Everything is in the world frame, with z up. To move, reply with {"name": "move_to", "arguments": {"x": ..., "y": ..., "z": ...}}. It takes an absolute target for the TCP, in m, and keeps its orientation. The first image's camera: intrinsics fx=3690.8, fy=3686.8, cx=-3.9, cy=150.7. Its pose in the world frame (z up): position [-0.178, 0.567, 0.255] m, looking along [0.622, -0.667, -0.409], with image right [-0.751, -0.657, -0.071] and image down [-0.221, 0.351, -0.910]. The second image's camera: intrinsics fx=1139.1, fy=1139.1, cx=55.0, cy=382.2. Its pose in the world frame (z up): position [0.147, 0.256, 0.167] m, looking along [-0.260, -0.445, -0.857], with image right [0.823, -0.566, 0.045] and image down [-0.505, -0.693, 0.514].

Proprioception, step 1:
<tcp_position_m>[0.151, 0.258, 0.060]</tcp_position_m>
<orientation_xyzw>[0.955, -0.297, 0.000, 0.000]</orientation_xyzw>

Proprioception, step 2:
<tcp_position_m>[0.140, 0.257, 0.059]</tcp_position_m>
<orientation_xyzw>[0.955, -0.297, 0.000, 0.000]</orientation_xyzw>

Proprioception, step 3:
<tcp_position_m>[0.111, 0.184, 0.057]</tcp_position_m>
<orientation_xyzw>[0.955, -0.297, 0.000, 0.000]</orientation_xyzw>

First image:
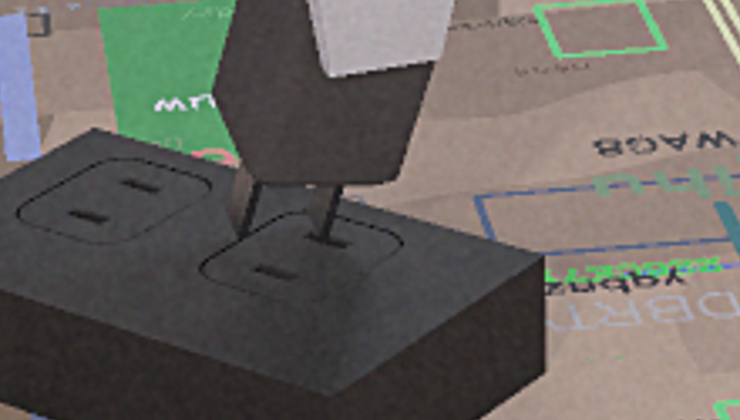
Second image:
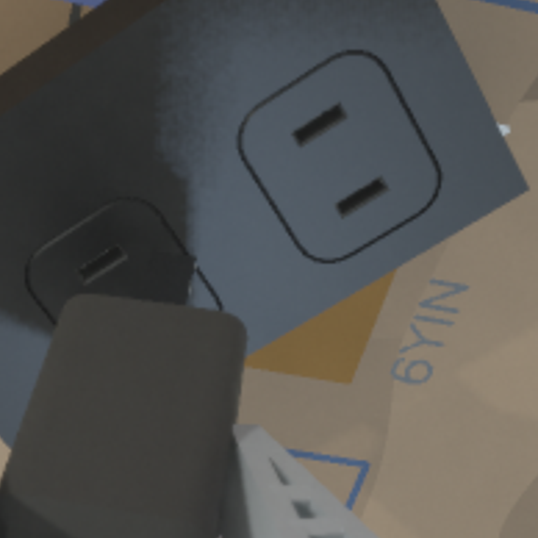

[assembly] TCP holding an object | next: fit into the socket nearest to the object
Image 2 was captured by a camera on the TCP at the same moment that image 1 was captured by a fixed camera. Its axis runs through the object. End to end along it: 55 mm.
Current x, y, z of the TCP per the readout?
[0.111, 0.184, 0.057]
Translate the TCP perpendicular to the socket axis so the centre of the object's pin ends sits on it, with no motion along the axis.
{"name": "move_to", "arguments": {"x": 0.105, "y": 0.186, "z": 0.057}}
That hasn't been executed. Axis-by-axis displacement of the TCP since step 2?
[-0.029, -0.073, -0.002]
